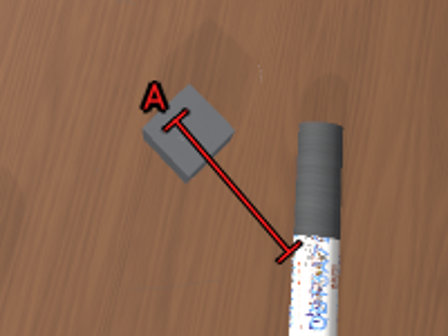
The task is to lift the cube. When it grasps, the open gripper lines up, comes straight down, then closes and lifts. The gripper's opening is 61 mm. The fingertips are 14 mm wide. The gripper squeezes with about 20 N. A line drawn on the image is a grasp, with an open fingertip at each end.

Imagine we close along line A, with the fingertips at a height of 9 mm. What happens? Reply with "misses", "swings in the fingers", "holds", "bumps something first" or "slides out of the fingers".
bumps something first
